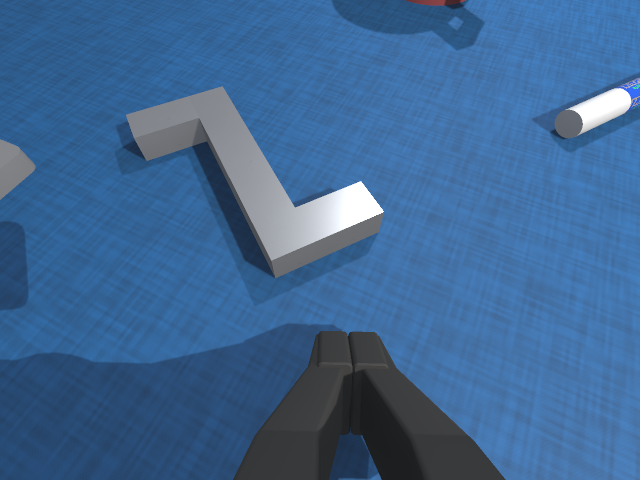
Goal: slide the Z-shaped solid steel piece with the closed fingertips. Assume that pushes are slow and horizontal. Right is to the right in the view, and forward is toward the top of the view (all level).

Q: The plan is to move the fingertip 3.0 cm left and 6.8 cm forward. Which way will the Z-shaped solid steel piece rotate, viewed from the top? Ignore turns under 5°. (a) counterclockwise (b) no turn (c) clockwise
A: b
